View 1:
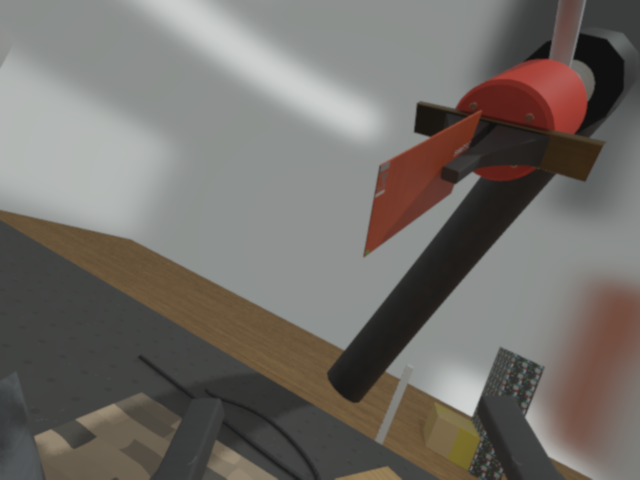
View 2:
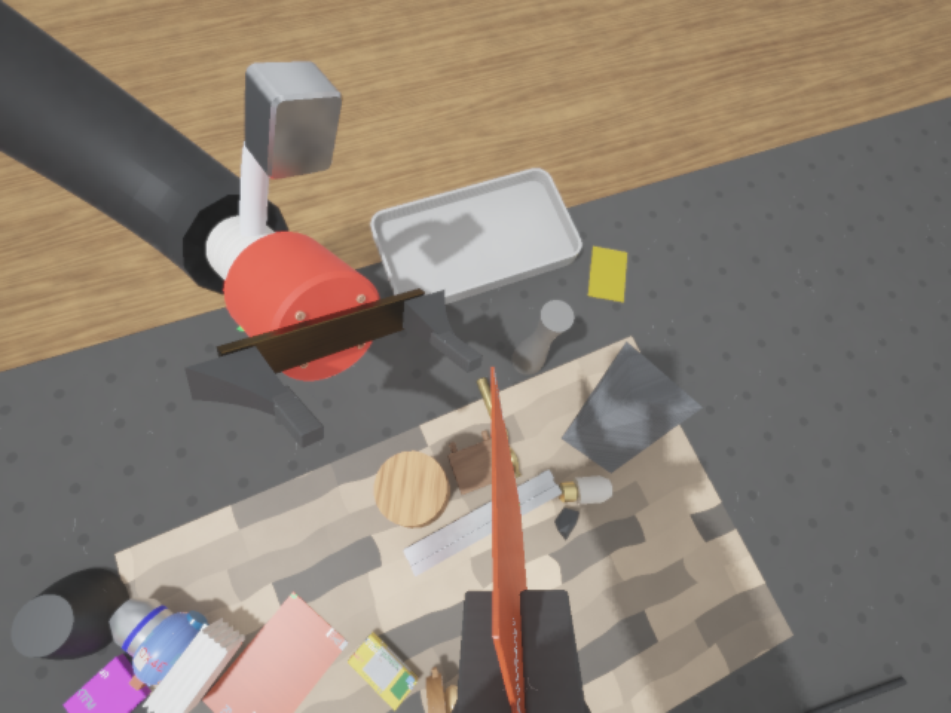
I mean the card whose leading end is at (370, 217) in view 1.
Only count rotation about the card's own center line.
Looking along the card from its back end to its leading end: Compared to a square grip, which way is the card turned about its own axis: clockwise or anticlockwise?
anticlockwise
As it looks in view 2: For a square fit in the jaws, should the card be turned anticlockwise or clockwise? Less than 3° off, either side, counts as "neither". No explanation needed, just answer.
clockwise
